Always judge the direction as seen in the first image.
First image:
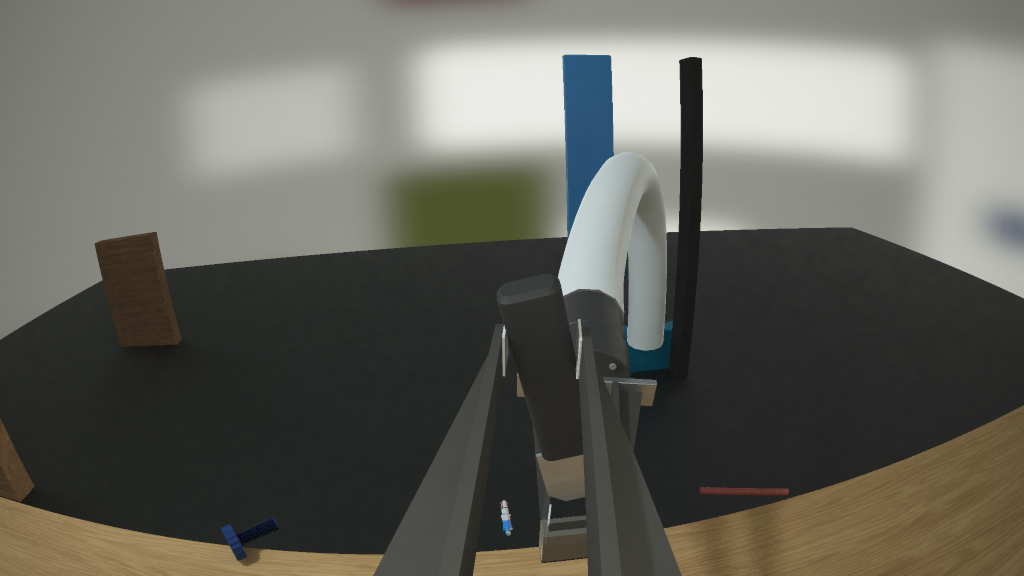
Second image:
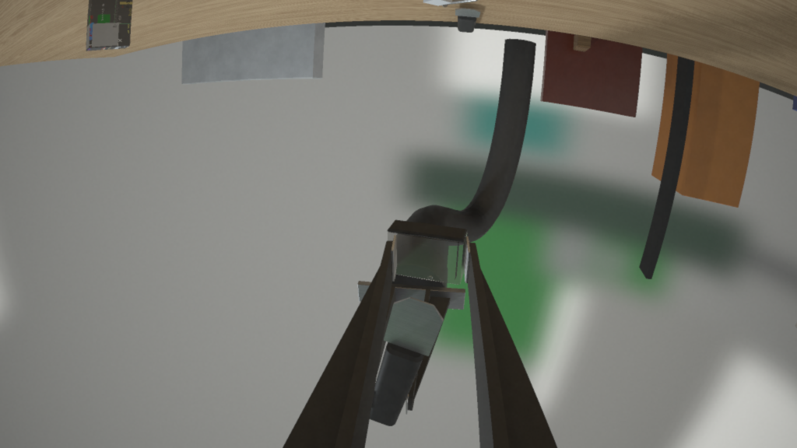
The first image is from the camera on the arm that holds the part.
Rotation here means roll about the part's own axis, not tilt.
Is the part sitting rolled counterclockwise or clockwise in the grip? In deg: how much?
Counterclockwise, 8°
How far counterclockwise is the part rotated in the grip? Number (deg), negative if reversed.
+8
